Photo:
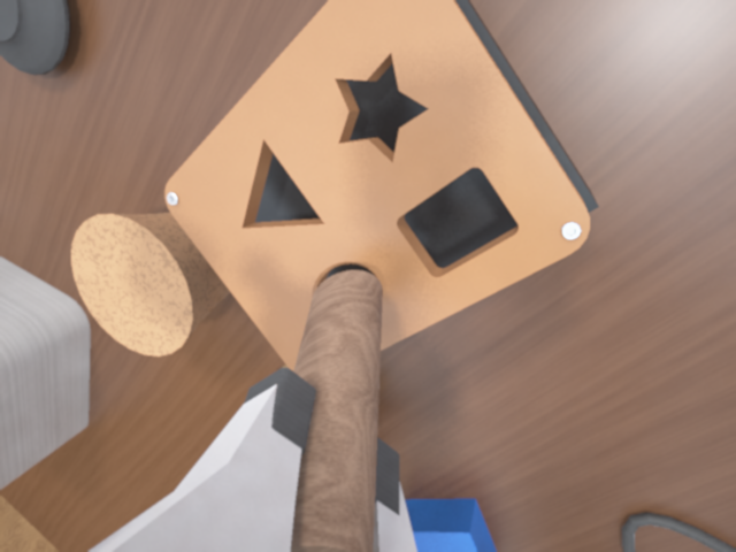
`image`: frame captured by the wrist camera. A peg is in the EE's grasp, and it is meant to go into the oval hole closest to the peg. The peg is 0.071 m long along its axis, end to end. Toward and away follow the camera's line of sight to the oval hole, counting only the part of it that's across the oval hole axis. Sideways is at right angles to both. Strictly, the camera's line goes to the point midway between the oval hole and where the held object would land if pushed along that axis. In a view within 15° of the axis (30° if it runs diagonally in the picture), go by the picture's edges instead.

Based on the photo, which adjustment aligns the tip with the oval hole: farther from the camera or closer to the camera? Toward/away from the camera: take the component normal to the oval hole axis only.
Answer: farther
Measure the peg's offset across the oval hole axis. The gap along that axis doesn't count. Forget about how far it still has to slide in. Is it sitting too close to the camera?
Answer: Yes
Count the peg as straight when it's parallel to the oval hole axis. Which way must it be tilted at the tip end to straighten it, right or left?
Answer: right
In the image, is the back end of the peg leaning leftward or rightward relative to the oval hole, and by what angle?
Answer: Rightward, 21°
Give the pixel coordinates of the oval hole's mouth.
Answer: (345, 294)
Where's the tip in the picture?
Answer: (346, 298)
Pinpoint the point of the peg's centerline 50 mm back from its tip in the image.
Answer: (323, 454)
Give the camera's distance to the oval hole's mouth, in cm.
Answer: 14.0 cm
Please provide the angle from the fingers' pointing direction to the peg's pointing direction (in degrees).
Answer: 0°
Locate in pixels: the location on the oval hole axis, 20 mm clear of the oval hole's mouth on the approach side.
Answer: (317, 322)
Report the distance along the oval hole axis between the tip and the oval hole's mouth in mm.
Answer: 11.3 mm
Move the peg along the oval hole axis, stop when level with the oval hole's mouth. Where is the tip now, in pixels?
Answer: (360, 283)
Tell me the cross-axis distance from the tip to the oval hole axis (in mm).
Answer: 6.9 mm
